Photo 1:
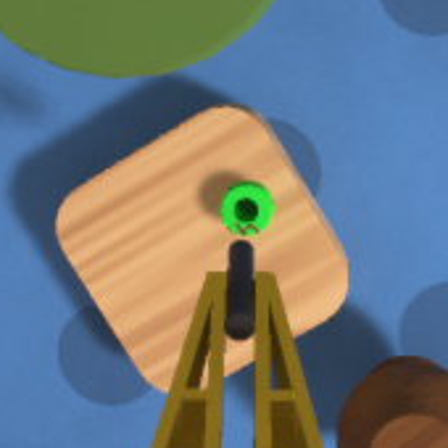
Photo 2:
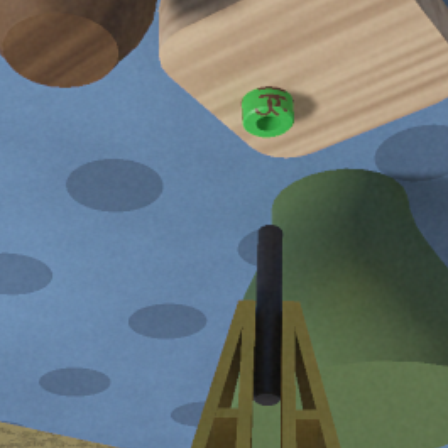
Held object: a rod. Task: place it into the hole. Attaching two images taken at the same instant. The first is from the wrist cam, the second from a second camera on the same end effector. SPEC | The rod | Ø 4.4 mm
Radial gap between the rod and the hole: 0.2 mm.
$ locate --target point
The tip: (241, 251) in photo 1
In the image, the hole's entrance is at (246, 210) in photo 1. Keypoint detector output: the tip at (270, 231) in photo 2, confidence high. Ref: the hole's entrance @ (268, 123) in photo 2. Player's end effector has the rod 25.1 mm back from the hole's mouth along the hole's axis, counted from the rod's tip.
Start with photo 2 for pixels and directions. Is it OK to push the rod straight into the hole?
Not yet. Tilt the rod's rear end 4° to the right and 7° away from the viewer, pivoting on its tip. Move the rod 1 mm to the right and 2 mm away from the viewer. Then slide it straight in.
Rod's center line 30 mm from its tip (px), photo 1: (240, 318)
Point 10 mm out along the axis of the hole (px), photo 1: (241, 220)
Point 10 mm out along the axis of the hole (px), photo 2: (271, 167)
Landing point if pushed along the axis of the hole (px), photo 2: (262, 116)
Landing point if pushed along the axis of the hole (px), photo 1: (252, 223)

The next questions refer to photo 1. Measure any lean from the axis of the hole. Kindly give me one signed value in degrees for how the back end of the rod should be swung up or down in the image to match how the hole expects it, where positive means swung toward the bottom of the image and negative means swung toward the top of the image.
-7°

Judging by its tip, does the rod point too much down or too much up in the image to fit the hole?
up

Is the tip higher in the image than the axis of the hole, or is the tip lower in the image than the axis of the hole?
Lower
